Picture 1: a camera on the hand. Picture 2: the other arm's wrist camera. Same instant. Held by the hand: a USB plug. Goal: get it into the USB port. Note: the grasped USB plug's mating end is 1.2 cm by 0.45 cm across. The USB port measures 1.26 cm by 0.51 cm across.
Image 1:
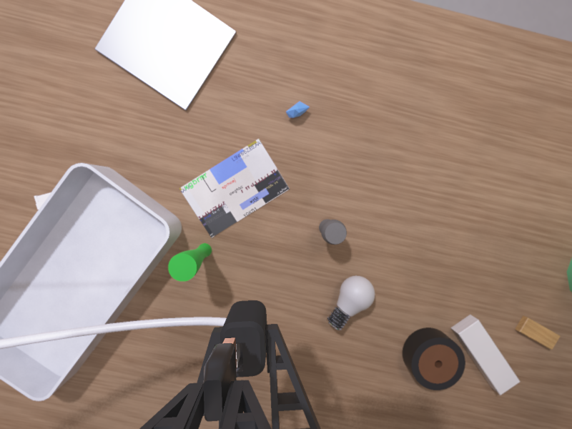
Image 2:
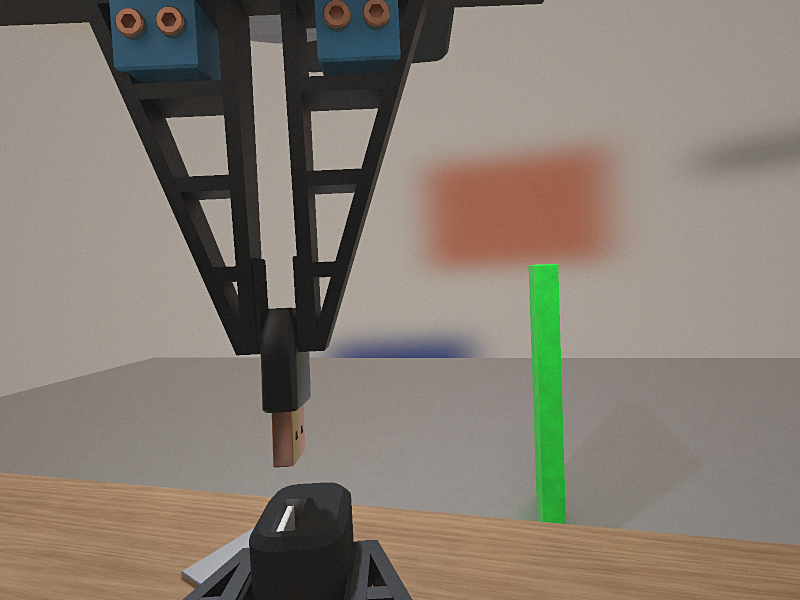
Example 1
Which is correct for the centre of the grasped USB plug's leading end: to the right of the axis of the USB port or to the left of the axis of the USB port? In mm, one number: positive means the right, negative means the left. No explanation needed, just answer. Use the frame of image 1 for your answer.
-3.1

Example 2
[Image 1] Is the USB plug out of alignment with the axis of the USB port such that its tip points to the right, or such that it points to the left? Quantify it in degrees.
1° right

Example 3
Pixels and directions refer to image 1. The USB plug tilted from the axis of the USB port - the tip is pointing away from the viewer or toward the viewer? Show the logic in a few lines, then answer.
If it were straight, the USB plug would be seen about 28° from end-on
It's seen about 23° from end-on
Its tail end leans 28 - 23 = 5° toward the viewer, so its tip points away from the viewer
Answer: away

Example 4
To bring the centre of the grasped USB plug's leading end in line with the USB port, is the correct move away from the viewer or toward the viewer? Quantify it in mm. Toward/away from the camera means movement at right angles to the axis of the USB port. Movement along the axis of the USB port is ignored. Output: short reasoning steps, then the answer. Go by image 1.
Image 1: tip at [230, 352], USB port at [237, 357]
Image 2: tip at [290, 458], USB port at [289, 513]
Let g be the gap along the axis, d the offset away from image 1's camera, and s the offset to the right in image 1
s ≈ -3.1 mm
In image 1 it looks -1.1 mm out along the axis: 0.48 g + 0.88 d + 0.02 s = -1.1
In image 2 it looks 11.3 mm out along the axis: 0.88 g - 0.39 d - 0.26 s = 11.3
Solving: g = 9.2 mm, d = -6.2 mm
Answer: 6.2 mm away

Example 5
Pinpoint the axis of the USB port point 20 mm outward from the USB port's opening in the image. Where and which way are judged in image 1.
[229, 386]

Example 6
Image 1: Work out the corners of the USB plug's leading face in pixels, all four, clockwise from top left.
[224, 338], [235, 337], [236, 367], [225, 368]

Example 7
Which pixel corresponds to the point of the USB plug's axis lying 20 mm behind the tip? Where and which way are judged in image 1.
[221, 377]

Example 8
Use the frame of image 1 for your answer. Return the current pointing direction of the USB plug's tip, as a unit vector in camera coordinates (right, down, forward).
[-0.03, 0.05, 1.00]

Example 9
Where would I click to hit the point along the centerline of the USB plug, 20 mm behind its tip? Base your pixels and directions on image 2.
[287, 369]

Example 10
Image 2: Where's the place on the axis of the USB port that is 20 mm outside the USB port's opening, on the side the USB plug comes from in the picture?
[283, 421]

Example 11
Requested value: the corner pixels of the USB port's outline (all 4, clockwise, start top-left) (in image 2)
[285, 499], [307, 498], [294, 530], [269, 532]

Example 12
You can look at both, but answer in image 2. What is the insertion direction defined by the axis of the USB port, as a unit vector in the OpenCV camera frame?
[0.05, 1.00, 0.04]

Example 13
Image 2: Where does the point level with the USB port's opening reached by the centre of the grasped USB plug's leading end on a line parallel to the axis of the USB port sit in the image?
[292, 497]

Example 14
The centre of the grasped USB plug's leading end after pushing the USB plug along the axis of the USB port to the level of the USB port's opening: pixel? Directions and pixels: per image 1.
[233, 342]

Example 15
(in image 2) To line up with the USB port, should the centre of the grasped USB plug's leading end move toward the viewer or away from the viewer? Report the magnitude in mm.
6.9 mm toward

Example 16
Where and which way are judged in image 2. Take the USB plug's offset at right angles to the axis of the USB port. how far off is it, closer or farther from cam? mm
farther, 6.9 mm
